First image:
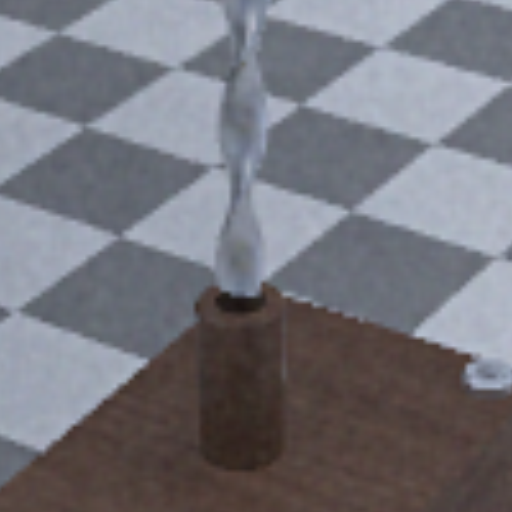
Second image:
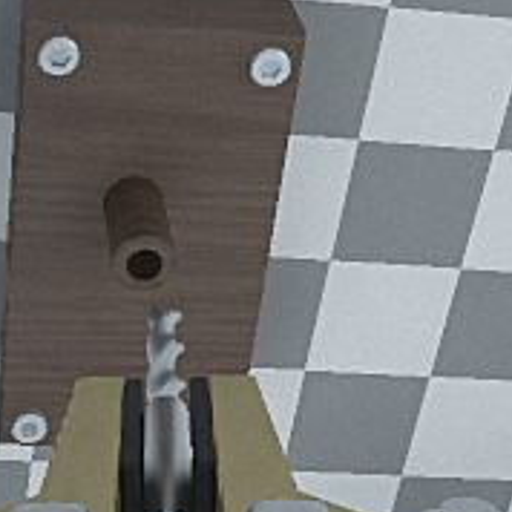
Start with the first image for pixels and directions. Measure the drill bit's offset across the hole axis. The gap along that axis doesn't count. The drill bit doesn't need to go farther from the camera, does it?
Yes, it does.
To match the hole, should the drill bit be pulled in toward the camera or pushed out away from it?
Pushed out
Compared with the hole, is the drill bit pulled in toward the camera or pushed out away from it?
Pulled in
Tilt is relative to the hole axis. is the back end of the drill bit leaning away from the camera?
yes
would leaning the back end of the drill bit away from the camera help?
no
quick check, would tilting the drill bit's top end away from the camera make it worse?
yes
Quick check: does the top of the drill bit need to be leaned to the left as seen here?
Yes.
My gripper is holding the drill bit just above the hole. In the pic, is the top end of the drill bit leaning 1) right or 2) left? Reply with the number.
1
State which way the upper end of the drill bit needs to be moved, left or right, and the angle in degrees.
Left, 2 degrees
